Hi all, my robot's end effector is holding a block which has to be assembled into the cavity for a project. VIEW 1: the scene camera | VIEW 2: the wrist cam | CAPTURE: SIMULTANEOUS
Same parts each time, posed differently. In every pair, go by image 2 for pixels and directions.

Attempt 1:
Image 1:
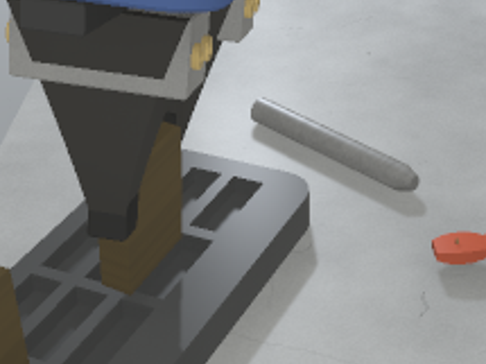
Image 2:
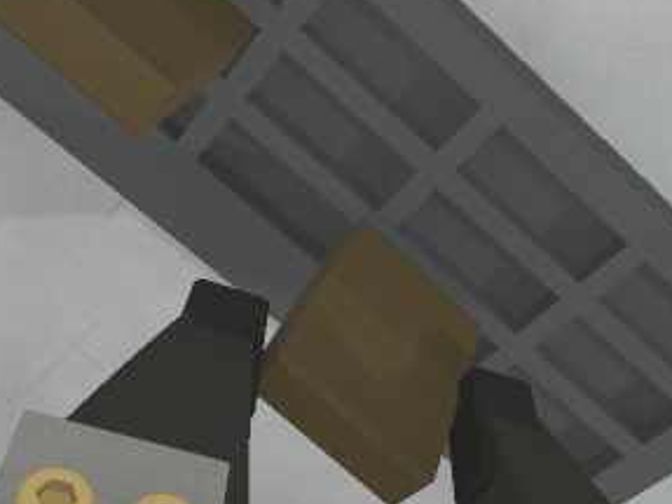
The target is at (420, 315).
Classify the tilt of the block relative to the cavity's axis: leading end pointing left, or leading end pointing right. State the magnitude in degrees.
5 deg right
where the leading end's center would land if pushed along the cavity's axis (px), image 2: (410, 273)
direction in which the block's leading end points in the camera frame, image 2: [0.29, -0.53, 0.80]
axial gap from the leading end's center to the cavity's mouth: 3.9 mm

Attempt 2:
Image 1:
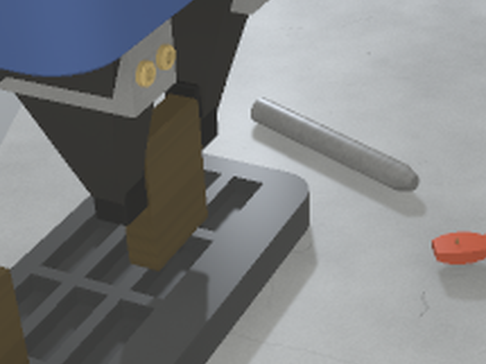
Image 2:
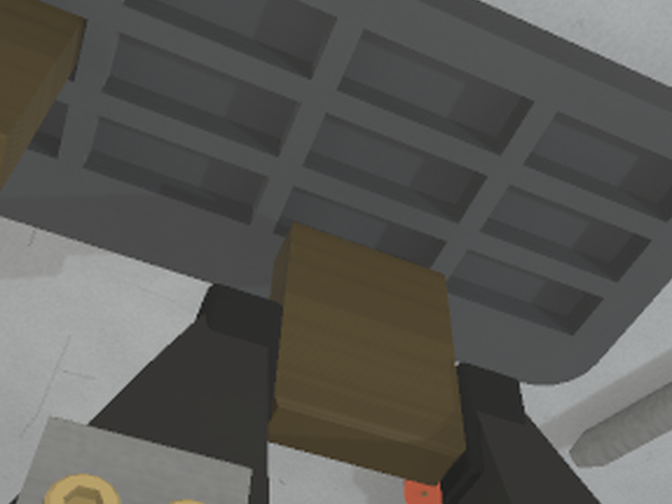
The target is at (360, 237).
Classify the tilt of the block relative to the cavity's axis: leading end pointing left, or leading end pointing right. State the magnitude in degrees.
0 deg
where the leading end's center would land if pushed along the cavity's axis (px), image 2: (360, 237)
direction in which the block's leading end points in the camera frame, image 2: [0.00, -0.66, 0.75]
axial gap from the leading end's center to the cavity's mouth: 7.4 mm

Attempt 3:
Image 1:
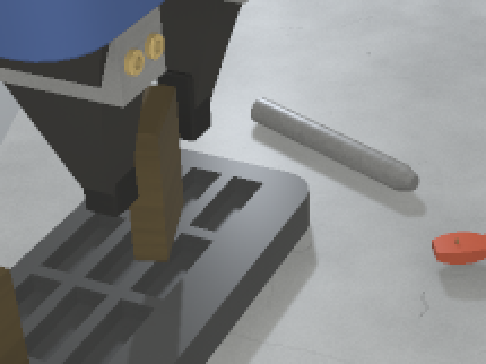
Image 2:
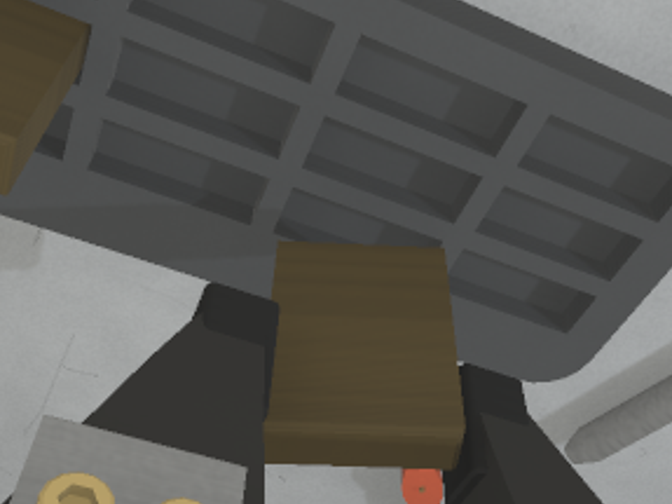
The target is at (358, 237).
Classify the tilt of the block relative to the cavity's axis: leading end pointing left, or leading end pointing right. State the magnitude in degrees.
0 deg
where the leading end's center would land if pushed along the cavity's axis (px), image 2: (360, 225)
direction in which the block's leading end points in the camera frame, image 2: [0.00, -0.68, 0.73]
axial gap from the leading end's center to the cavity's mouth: 9.9 mm

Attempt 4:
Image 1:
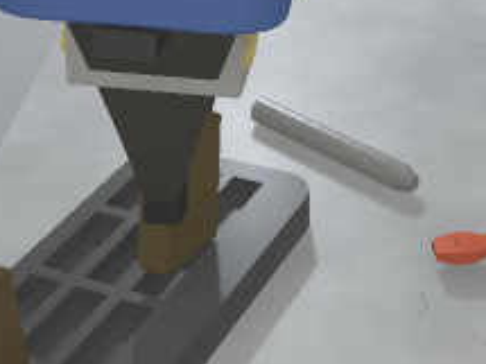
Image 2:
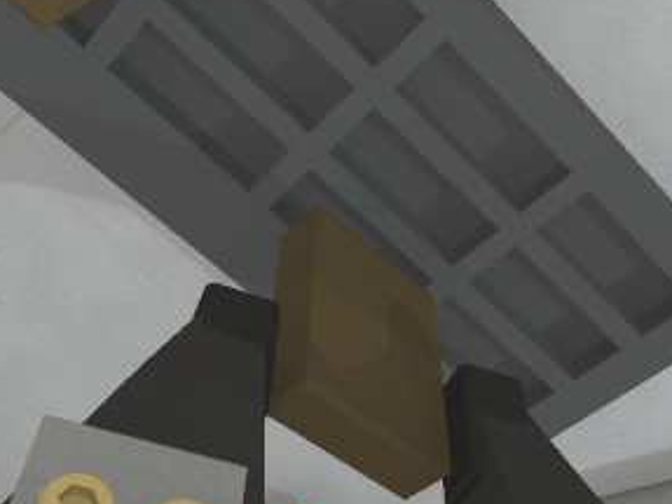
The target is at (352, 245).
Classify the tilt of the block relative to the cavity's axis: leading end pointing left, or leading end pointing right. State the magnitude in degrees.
6 deg left
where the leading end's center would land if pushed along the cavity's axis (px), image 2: (361, 257)
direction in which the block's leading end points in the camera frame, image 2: [0.00, -0.66, 0.75]
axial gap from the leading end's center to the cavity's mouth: 2.1 mm
